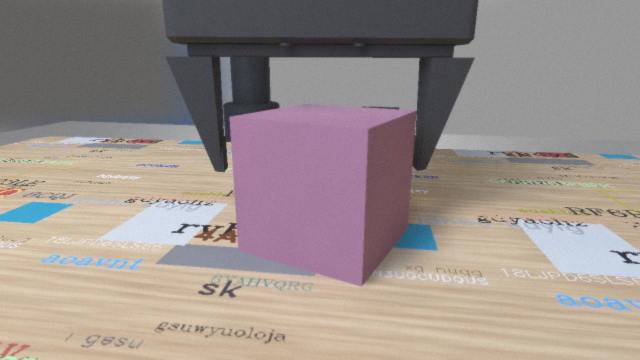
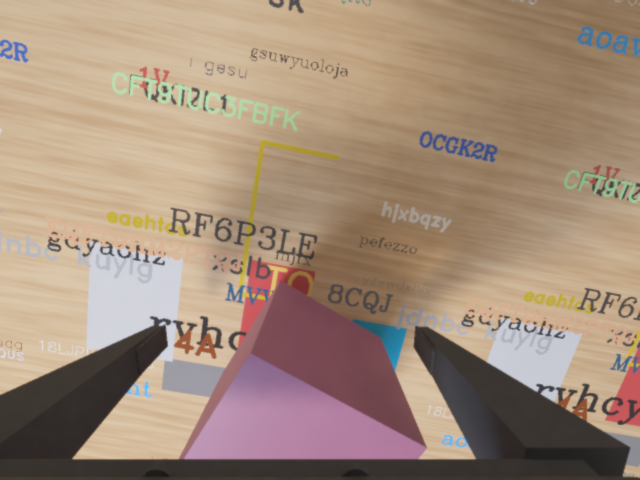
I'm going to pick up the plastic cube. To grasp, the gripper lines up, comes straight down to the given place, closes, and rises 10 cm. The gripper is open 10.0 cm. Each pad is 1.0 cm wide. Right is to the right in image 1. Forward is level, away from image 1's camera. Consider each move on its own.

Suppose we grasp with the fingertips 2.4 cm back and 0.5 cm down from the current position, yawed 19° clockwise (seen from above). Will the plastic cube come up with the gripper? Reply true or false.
true

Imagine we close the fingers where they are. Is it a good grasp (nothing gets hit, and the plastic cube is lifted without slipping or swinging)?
No

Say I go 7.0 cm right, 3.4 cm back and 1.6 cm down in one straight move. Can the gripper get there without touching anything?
No.

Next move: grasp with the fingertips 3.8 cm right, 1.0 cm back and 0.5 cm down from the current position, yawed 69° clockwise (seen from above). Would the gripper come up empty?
Yes

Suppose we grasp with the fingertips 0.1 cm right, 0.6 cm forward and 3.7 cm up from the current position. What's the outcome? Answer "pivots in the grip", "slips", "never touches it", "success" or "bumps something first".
never touches it

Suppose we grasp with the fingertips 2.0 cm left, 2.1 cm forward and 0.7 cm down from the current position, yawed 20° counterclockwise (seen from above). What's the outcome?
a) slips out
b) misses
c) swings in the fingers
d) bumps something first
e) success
b

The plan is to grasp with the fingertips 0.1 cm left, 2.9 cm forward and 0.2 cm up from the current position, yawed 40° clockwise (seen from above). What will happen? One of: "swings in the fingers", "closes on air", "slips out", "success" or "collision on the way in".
collision on the way in

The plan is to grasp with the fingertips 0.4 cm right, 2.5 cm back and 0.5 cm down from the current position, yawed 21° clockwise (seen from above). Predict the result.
It's held firmly, and lifts cleanly.

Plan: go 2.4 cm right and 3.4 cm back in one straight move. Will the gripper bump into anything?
Yes

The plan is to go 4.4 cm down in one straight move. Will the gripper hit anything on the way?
Yes.

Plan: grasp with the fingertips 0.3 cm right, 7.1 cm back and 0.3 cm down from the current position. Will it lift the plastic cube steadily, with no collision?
No.

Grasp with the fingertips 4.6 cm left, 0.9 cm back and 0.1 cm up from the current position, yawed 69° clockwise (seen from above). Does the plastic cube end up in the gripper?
No
